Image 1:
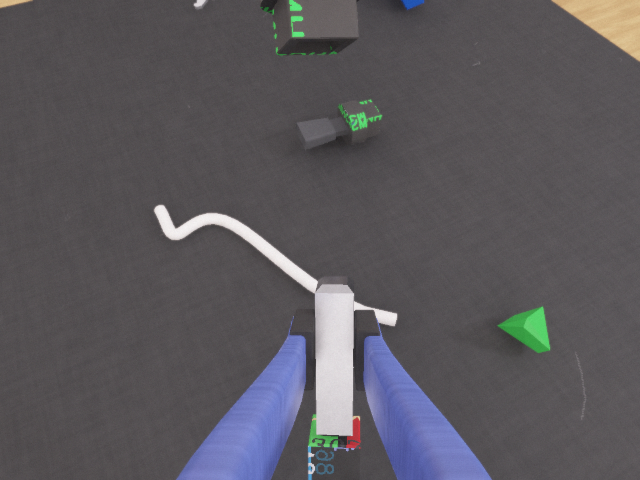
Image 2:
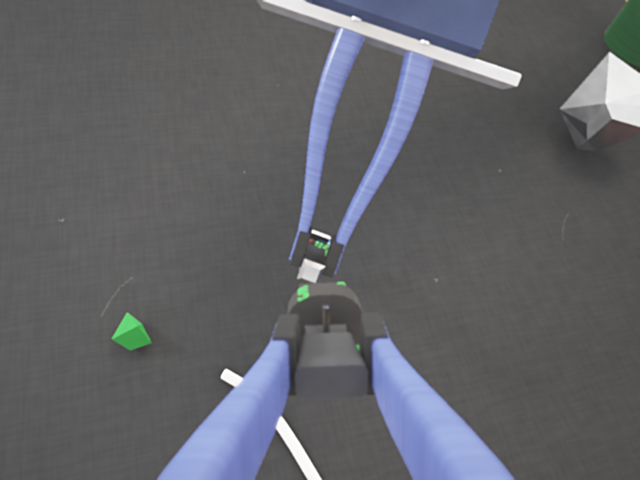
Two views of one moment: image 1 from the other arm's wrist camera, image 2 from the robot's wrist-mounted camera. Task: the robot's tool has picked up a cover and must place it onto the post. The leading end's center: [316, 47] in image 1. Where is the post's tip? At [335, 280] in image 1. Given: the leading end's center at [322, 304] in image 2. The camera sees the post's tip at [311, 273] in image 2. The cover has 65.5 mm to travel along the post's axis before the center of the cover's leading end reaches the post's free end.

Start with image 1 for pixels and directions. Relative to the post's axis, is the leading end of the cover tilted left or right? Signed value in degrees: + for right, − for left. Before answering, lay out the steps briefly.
Leading end at [316, 47]
10 mm back along its center line: [312, 6]
If it were straight, that would be at [315, 5]
The difference has a component of 3.0 px left
At about 3.94 px/mm, that's 3.0 / 3.94 = 0.8 mm
Its back end leans asin(0.8 / 10) = 5° that way, so its leading end points right
Answer: 5
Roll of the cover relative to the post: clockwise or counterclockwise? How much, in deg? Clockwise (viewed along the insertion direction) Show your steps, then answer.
Across its leading end, its midline runs from [282, 48] to [348, 46]
Matched to the post, that would run from [282, 50] to [350, 43]
So it's rolled about 22° counterclockwise
Answer: Counterclockwise, 22 degrees
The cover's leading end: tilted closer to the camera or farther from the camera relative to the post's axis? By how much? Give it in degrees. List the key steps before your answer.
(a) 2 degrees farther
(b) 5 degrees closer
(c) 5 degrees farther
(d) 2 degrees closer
If it were straight, the cover would be seen about 97° from end-on
It's seen about 102° from end-on
Its back end leans 102 - 97 = 5° farther from the camera, so its leading end points closer to the camera
Answer: b
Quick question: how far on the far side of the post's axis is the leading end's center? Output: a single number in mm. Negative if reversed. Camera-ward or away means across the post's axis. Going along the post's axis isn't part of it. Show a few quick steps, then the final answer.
Image 1: leading end at [316, 47], post at [335, 280]
Image 2: leading end at [322, 304], post at [311, 273]
Let g be the gap along the axis, d the offset away from image 1's camera, and s the offset to the right in image 1
s ≈ -5.0 mm
In image 1 it looks 60.0 mm out along the axis: 0.94 g + 0.33 d + 0.01 s = 60.0
In image 2 it looks 11.0 mm out along the axis: 0.23 g + 0.96 d - 0.16 s = 11.0
Solving: g = 65.7 mm, d = -5.1 mm
Answer: -5.1
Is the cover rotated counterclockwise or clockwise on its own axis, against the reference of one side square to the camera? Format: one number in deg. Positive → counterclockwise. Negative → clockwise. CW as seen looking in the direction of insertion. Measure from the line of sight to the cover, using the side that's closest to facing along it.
18
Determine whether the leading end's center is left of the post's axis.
Yes
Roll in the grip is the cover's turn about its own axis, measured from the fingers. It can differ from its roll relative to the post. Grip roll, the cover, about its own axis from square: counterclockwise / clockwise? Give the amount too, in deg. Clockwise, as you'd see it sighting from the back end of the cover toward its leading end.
0 degrees
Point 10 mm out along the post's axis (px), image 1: [335, 248]
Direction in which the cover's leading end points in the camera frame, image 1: [0.08, 0.98, 0.17]
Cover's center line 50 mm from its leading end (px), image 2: [331, 375]
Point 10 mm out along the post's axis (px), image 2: [310, 278]
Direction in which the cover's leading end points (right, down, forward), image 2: [-0.04, -0.26, 0.97]
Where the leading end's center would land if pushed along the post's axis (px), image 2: [323, 266]
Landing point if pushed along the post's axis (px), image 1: [318, 286]
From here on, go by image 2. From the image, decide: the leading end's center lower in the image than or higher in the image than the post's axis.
Higher
